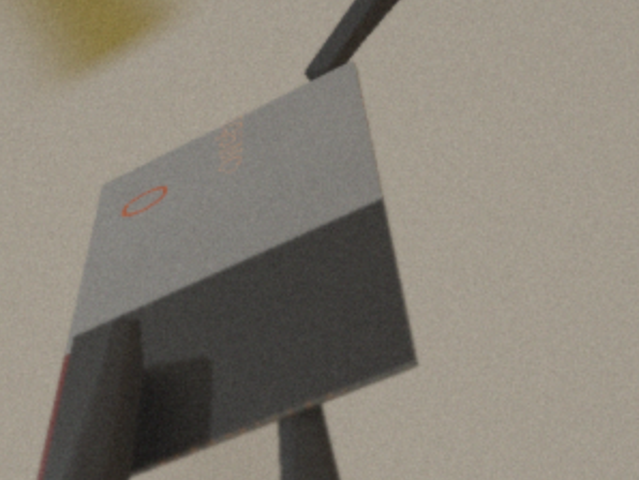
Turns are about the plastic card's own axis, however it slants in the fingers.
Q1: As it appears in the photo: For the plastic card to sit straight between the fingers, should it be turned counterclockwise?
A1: no

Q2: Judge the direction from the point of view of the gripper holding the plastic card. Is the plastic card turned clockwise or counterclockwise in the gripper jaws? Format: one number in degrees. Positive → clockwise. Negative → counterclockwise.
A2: -28

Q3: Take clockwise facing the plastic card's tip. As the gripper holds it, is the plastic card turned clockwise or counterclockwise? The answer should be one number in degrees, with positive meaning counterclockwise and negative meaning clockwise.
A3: -28

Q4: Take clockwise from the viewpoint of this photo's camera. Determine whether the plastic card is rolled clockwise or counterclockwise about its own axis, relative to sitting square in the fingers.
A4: counterclockwise
